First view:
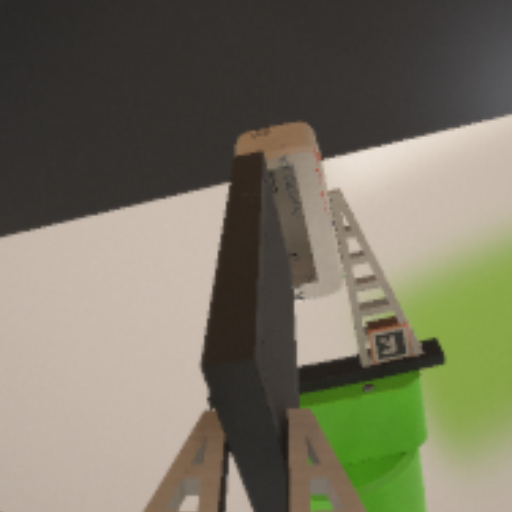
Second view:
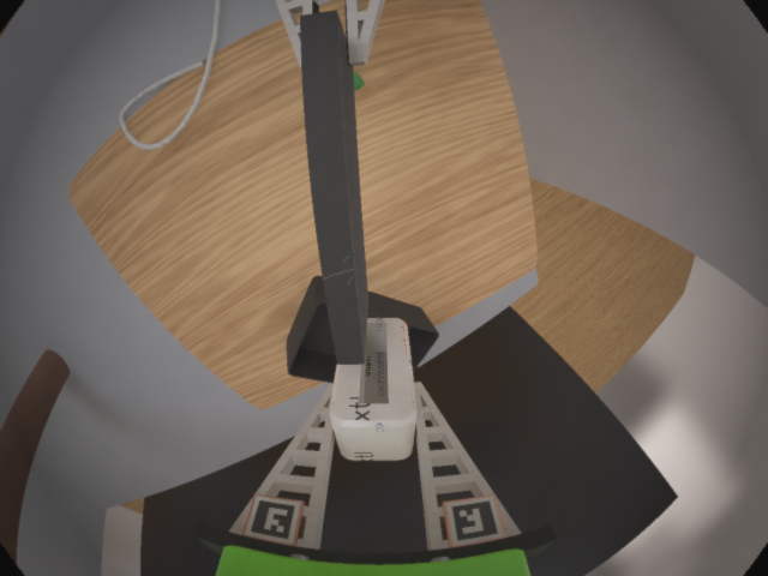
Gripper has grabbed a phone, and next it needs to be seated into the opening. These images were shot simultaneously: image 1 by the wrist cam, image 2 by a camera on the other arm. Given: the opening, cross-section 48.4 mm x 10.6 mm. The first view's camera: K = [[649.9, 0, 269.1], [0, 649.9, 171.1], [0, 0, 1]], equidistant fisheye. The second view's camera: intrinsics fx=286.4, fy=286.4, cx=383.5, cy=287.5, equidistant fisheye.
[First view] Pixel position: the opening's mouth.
x=292, y=228
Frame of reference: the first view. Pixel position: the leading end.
x=264, y=217
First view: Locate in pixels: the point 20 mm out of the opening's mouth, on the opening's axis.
x=295, y=256
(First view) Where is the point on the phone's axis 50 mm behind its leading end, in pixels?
x=262, y=293
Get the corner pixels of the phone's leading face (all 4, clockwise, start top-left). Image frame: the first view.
x=234, y=156, x=263, y=150, x=292, y=274, x=265, y=279
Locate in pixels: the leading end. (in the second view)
x=355, y=327
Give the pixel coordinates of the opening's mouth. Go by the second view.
x=374, y=357
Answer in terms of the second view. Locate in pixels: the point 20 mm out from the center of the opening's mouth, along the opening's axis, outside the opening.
x=372, y=318
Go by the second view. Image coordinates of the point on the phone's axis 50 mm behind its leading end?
x=343, y=210
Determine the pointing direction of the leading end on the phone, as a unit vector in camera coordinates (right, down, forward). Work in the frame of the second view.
[0.05, 0.88, 0.47]
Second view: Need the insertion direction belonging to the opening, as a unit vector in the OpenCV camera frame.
[0.02, 0.87, 0.50]
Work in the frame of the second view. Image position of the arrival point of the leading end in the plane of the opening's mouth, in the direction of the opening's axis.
x=356, y=341
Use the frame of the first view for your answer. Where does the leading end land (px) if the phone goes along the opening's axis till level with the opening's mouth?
x=264, y=207
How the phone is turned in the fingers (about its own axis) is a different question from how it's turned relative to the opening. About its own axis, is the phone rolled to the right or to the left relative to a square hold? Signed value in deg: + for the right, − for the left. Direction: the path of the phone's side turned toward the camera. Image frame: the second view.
11.1
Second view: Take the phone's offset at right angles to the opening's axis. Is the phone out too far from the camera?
Yes
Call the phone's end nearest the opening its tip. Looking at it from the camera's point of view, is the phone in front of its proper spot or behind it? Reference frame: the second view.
behind
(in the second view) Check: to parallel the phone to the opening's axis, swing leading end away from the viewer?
yes
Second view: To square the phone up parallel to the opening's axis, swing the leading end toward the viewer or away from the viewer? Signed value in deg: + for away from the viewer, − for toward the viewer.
2.2
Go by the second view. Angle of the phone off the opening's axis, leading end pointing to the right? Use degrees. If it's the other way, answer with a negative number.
1.2
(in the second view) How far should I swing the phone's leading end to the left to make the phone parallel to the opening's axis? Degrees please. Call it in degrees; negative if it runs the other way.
1.2
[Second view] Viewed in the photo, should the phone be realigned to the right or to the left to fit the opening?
Right
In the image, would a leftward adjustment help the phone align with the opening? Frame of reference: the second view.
No
